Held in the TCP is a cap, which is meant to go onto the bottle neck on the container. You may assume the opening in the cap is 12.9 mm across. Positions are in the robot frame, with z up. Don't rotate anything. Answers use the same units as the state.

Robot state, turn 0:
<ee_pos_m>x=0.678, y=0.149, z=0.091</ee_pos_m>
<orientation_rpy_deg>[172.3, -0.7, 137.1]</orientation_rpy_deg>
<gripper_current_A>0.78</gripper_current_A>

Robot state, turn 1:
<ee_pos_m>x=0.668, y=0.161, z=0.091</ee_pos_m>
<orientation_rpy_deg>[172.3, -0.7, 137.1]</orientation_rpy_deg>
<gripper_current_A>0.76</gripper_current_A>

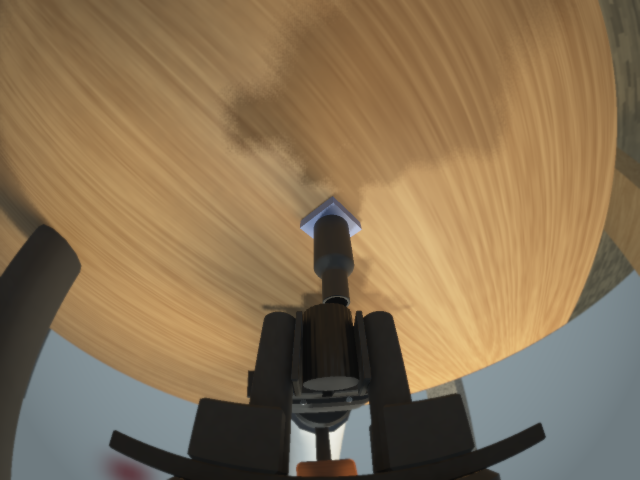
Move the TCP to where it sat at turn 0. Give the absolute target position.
x=0.678, y=0.149, z=0.091

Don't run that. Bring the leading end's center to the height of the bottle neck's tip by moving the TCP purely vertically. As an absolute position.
x=0.668, y=0.161, z=0.080

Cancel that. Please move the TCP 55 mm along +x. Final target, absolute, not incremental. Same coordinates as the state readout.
x=0.723, y=0.161, z=0.091
